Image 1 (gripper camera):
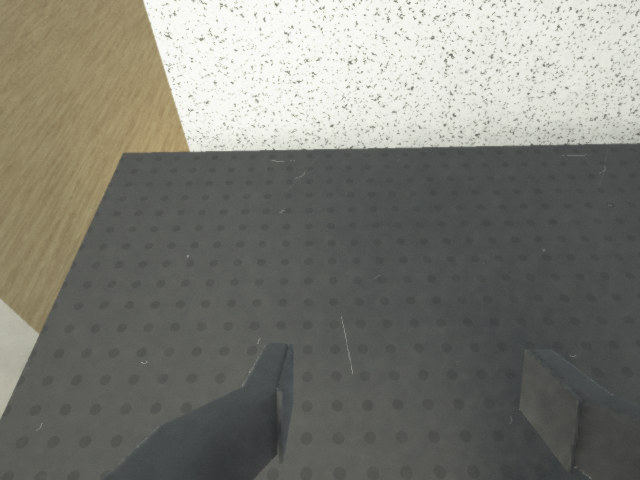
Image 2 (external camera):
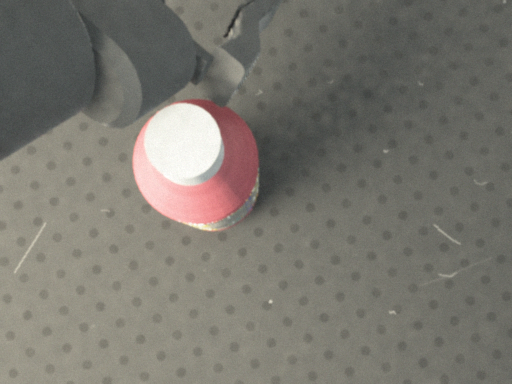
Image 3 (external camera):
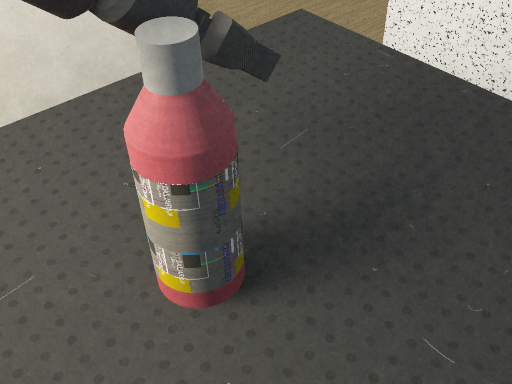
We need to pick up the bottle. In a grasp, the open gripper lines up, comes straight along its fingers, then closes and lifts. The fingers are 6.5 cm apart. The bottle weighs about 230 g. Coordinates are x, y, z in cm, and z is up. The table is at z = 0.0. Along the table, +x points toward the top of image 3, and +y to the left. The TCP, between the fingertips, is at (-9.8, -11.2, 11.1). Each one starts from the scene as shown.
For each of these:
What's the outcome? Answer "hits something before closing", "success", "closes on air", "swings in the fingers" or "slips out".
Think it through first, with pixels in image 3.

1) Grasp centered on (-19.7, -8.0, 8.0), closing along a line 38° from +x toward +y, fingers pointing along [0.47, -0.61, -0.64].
Open fingertips: (141, 156) and (204, 218)
Their height above the table: 8.0 cm
Way in: clear.
The fingers overlap it by 3.0 cm from their tips.
Width at the pads: 5.4 cm
Once gripped, the pads press on it about 10° from head-on.
Weight: about 230 g
Center of mass: (189, 192)
The pads can hold that.
Answer: success

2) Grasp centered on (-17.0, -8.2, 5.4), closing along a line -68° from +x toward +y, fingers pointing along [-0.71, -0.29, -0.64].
Open fingertips: (132, 202) and (235, 174)
Their height above the table: 5.4 cm
Way in: clear.
The fingers overlap it by 1.6 cm from their tips.
They meet a corner or a slope.
That's too steep for friction to hold.
Answer: slips out

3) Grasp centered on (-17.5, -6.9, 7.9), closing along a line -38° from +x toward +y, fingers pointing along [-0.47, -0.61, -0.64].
Open fingertips: (113, 192) and (195, 133)
Their height above the table: 7.9 cm
Way in: clear.
The fingers overlap it by 1.1 cm from their tips.
They meet a corner or a slope.
That's too steep for friction to hold.
Answer: slips out

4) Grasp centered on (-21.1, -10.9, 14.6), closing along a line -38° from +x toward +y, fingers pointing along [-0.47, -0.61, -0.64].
Open fingertips: (161, 124) and (260, 60)
Their height above the table: 14.6 cm
Way in: clear.
The fingers overlap it by 4.0 cm from their tips.
Width at the pads: 2.6 cm
Once gripped, the pads press on it about 15° from head-on.
Weight: about 230 g
Center of mass: (189, 192)
The pads can hold that.
Answer: success

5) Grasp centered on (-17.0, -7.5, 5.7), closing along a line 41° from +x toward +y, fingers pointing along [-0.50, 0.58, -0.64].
Open fingertips: (143, 159) and (205, 212)
Their height above the table: 5.7 cm
Way in: a finger hits the bottle at (234, 152).
Answer: hits something before closing
